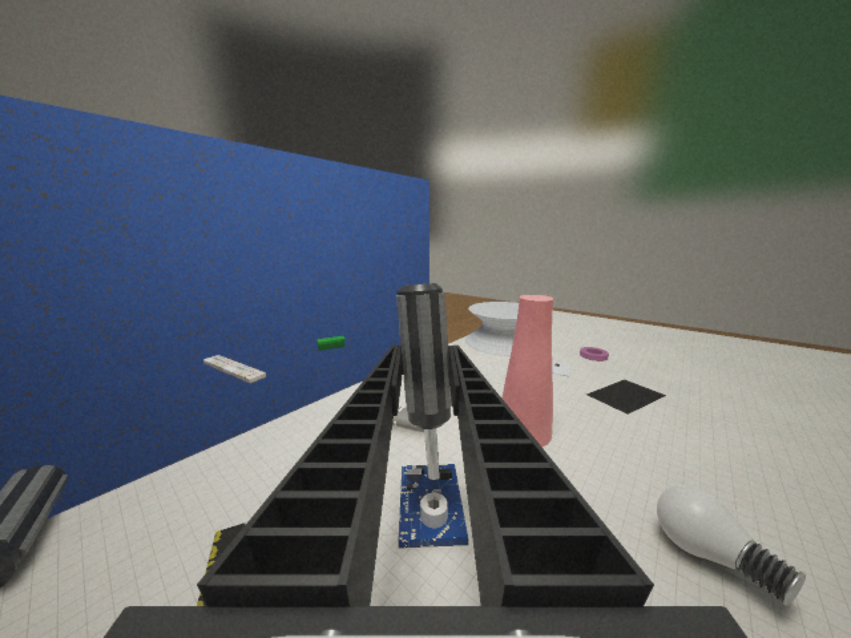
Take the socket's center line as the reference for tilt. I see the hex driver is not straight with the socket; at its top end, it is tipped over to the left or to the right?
It is tipped to the left.

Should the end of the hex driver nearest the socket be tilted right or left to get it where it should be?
left

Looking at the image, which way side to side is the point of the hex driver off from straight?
Right

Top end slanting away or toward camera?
away
